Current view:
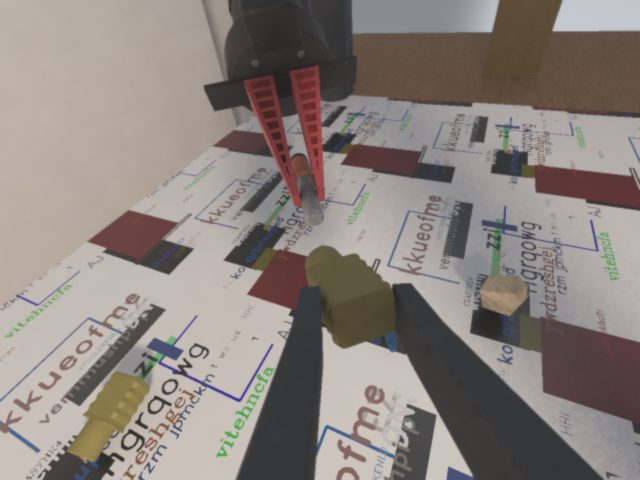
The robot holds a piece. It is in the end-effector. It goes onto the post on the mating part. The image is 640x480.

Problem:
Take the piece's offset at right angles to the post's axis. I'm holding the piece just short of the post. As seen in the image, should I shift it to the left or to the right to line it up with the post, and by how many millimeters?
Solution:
To the right, 1.8 mm
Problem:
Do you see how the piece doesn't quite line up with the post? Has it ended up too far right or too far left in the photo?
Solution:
It's ended up too far left.
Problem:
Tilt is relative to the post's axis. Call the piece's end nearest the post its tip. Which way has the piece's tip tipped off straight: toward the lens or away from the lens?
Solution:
Away from the lens, by 9°.
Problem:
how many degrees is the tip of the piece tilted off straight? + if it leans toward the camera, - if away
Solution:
-9°
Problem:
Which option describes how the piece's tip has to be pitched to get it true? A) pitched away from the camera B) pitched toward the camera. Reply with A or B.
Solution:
B
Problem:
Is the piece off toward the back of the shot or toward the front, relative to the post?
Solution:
Toward the back
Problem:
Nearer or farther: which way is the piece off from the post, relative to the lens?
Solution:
Farther
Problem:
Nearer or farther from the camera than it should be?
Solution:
farther
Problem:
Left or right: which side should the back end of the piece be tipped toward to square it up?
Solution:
Left
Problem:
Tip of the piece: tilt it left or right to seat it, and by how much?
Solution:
Right by 11°
